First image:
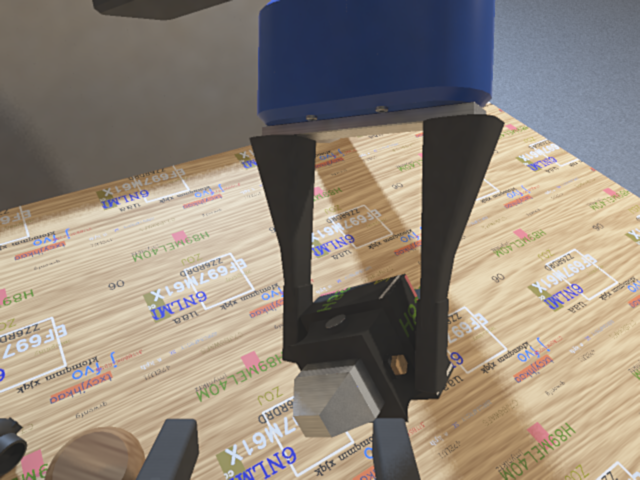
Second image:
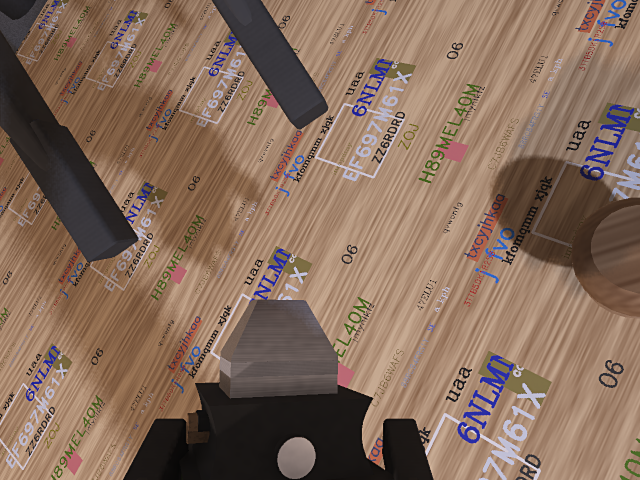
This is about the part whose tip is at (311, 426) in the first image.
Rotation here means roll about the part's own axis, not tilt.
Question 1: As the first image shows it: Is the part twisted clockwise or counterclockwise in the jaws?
Counterclockwise
